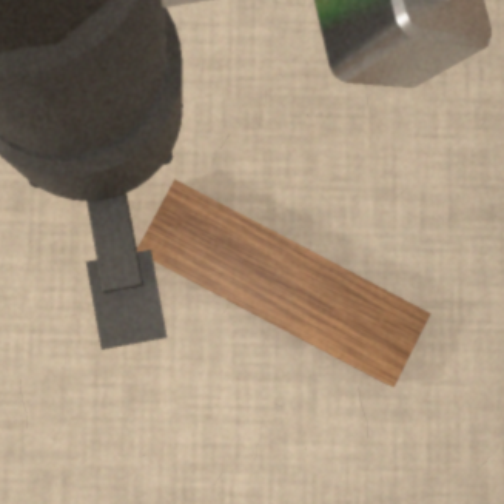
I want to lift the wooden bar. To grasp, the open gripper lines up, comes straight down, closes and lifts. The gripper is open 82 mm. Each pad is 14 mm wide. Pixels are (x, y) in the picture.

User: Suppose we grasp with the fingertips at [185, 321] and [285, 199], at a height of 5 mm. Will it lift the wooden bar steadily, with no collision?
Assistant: Yes
